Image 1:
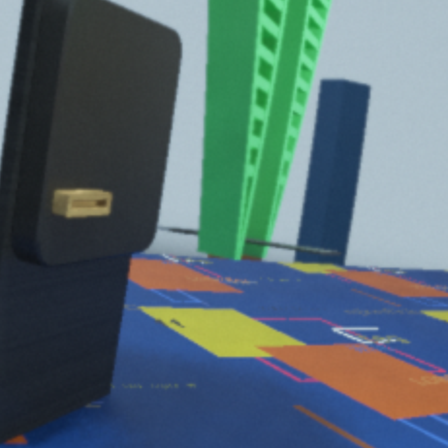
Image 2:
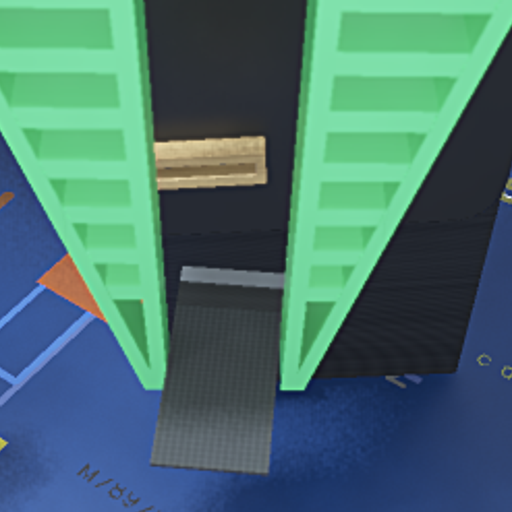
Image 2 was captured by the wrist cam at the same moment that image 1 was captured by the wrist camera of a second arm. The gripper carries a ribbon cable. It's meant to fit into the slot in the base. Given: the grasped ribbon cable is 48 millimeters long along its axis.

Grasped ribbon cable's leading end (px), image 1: (173, 228)
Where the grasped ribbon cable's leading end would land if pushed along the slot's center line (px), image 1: (98, 213)
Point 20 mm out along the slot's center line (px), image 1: (151, 216)
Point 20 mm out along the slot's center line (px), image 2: (201, 243)
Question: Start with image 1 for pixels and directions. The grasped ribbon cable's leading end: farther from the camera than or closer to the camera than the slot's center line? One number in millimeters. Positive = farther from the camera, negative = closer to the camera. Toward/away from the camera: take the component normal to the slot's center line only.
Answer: +6.5
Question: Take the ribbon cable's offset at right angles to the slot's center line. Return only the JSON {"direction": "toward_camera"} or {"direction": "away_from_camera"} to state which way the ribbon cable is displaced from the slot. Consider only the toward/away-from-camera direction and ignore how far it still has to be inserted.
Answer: {"direction": "away_from_camera"}
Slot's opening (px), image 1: (90, 204)
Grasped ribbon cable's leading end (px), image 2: (234, 272)
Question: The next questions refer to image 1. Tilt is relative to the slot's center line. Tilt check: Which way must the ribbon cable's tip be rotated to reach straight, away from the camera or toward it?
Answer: The tip must be rotated 5° toward the camera.
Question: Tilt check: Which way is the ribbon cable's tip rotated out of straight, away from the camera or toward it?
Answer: The tip is rotated 5° away from the camera.
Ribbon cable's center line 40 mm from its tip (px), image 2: (213, 434)
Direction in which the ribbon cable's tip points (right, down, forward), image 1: [-0.80, -0.09, 0.59]
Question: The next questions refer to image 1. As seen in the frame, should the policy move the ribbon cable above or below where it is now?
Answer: Above
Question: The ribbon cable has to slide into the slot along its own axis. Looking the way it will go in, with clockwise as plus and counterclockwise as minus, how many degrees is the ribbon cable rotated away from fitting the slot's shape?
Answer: +4°
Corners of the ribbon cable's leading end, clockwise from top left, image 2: (182, 266), (286, 273), (285, 279), (182, 271)
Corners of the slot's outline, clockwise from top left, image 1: (72, 201), (107, 200), (106, 207), (71, 209)
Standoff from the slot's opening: 24.8 mm
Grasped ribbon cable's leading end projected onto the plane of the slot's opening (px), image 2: (234, 183)
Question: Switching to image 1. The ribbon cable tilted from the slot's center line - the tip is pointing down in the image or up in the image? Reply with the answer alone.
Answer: Down
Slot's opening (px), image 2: (202, 172)
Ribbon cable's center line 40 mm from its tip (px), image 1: (303, 249)
